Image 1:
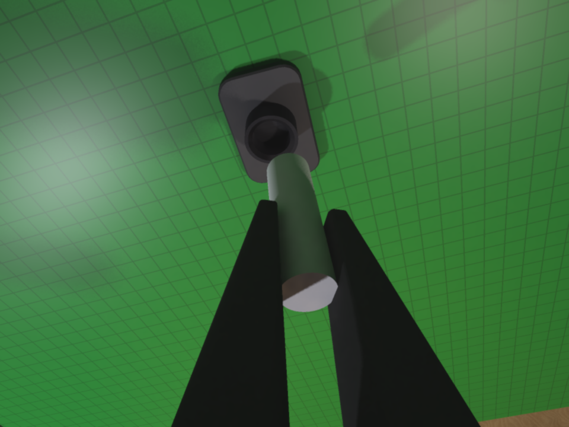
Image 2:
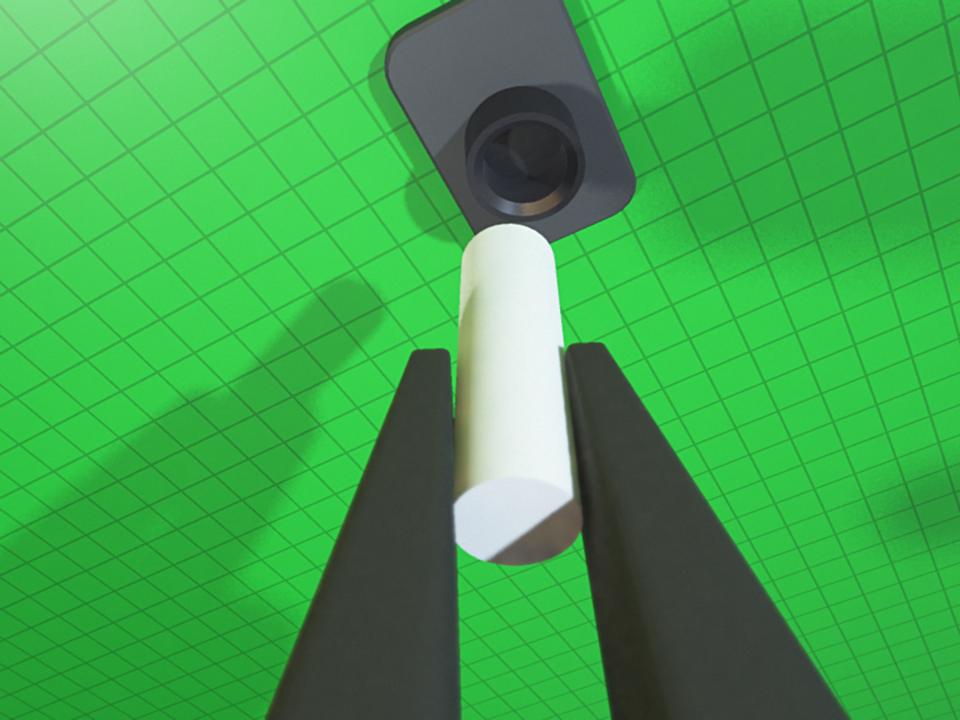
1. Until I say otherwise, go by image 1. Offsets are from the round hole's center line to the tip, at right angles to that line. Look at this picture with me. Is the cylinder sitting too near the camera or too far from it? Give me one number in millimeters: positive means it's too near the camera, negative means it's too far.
+2.4 mm
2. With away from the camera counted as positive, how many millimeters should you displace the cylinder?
2.4 mm
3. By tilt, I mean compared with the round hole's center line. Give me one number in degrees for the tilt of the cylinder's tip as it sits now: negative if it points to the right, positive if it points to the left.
+2.7°
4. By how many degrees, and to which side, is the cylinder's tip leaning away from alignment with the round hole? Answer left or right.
2.7 degrees, left
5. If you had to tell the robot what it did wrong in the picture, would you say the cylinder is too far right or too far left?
I'd say it's too far right.
